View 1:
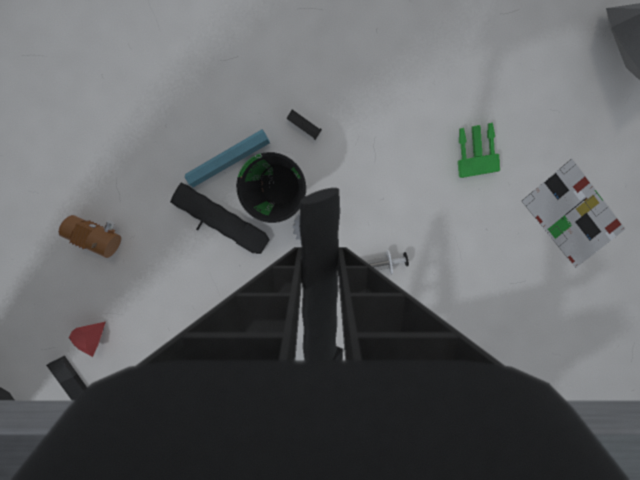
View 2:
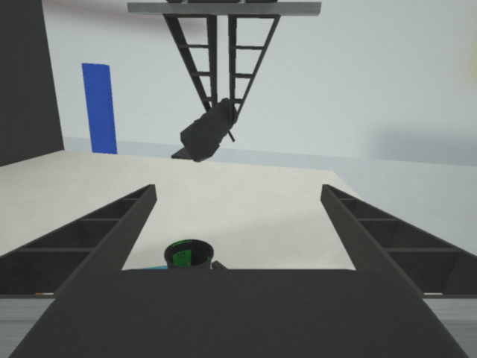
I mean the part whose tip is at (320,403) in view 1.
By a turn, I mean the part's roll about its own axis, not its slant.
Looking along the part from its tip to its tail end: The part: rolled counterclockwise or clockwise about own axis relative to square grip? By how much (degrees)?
Counterclockwise, 30 degrees
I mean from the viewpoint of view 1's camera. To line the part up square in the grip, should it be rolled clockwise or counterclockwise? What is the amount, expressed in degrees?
Counterclockwise, 30 degrees
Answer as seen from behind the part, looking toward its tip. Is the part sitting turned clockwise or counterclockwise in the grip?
Clockwise
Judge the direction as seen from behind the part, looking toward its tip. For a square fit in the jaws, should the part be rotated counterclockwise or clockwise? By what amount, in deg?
Counterclockwise, 30 degrees
